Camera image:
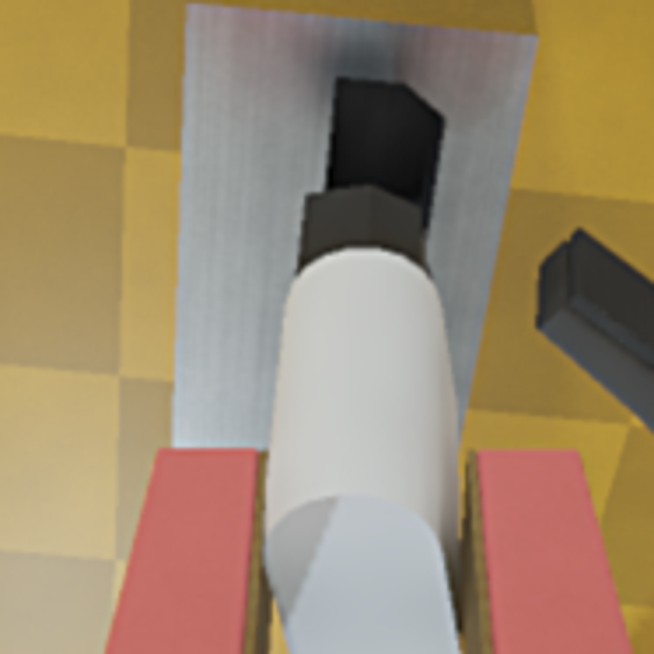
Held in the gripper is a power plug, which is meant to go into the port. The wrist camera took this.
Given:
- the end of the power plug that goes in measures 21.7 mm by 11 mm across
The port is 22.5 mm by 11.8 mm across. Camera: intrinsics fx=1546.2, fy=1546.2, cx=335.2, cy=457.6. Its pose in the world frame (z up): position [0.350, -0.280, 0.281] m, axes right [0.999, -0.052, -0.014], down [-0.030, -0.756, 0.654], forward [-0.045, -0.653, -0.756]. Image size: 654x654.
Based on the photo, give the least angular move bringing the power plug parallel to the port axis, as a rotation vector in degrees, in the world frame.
[0, 2, 0]

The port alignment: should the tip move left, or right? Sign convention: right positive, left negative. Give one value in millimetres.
+0.5

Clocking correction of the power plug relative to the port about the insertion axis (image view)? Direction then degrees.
CW 15 deg

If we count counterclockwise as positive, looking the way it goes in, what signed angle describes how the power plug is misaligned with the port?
15°

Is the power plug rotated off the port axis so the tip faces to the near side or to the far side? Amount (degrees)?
0 degrees

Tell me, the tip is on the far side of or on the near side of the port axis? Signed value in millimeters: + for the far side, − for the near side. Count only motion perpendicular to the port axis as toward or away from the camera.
+4.7

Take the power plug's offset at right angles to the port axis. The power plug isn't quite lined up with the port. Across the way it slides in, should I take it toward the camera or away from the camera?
toward

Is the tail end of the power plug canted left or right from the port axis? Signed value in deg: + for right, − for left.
-2

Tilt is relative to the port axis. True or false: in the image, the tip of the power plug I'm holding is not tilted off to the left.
True

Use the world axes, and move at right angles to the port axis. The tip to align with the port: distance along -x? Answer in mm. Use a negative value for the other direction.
-0.6

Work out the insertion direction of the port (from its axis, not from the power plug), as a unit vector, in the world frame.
[0.00, 0.00, -1.00]

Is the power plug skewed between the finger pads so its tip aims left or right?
Right

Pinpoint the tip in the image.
(377, 276)

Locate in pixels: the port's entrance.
(380, 179)

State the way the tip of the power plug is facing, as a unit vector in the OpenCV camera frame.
[0.04, -0.66, 0.75]

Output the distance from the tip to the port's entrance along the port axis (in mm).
11.2

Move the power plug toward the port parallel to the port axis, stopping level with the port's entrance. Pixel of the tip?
(376, 217)
